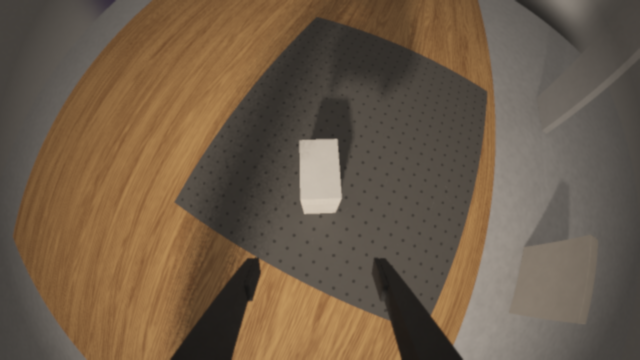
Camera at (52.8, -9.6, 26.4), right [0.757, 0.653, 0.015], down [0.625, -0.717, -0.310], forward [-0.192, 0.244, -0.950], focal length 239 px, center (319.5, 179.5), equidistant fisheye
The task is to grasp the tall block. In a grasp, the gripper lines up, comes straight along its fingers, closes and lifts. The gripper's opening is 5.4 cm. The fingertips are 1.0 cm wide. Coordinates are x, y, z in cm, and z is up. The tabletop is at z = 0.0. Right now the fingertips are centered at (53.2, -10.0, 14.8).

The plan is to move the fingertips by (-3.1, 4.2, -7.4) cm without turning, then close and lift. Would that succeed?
No

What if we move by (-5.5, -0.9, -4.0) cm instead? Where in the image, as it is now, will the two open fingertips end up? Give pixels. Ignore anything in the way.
(210, 216) and (285, 218)

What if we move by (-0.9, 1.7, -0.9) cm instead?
(272, 229) and (375, 229)
